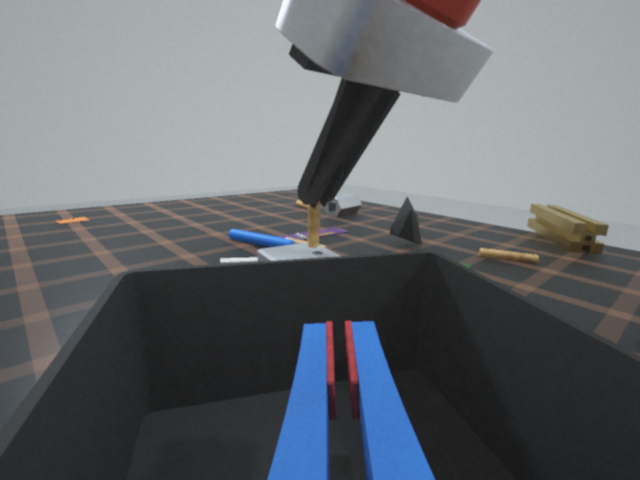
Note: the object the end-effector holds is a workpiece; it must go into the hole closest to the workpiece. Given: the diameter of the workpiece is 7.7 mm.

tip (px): (313, 246)
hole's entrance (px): (317, 252)
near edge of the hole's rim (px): (317, 254)
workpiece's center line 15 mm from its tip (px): (313, 225)
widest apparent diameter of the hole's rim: 11 px
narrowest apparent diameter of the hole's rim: 3 px
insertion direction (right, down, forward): [-0.03, 0.96, 0.27]
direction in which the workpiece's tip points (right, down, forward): [-0.03, 0.96, 0.27]
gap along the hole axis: 4.3 mm
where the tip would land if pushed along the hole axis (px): (312, 252)

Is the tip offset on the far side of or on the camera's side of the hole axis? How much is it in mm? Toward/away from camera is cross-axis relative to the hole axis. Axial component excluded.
Can't tell exactly from this view: probably between 8.0 mm to the camera's side and 2.0 mm to the far side. A closer look or another angle would help.

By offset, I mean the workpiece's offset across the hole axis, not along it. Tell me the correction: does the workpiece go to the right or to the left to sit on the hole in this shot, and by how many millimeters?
To the right, 3.2 millimeters

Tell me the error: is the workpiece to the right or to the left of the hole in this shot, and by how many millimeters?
To the left, 3.2 millimeters

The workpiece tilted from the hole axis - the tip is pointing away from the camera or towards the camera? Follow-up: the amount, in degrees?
0.0 degrees

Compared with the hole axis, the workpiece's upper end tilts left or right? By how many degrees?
0.0 degrees
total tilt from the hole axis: 0.0 degrees
